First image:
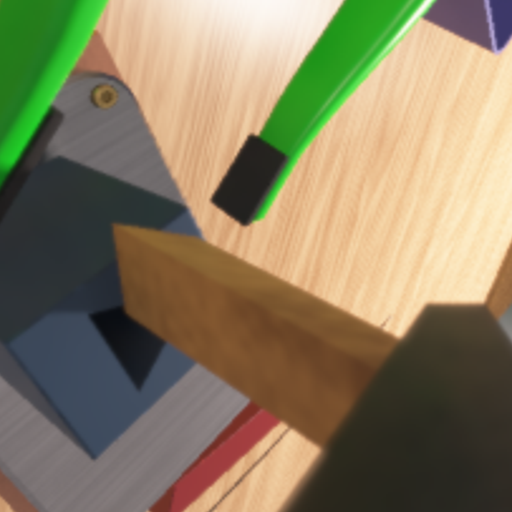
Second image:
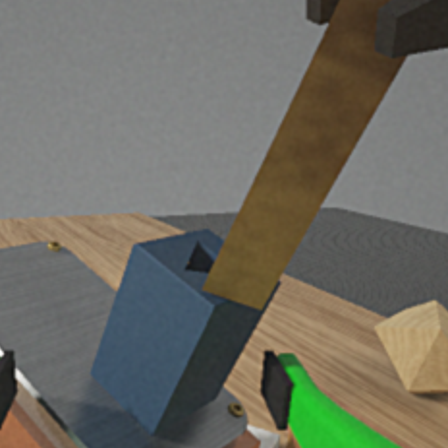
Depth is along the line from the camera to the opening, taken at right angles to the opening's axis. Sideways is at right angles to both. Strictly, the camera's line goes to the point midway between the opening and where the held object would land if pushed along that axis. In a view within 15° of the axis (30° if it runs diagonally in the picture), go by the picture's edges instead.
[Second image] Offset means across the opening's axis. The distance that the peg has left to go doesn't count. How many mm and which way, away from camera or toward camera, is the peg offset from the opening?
8.2 mm toward the camera.

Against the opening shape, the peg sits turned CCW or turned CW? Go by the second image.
CW

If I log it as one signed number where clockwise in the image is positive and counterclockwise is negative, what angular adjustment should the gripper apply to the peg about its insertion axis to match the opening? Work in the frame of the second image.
-18°

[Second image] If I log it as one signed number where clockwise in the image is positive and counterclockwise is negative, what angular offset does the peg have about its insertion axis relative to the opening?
18°

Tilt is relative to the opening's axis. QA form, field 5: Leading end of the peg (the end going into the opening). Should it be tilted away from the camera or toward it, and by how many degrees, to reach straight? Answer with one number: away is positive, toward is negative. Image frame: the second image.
2°

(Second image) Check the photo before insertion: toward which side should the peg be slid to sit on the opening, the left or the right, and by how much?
The left, 6.1 mm
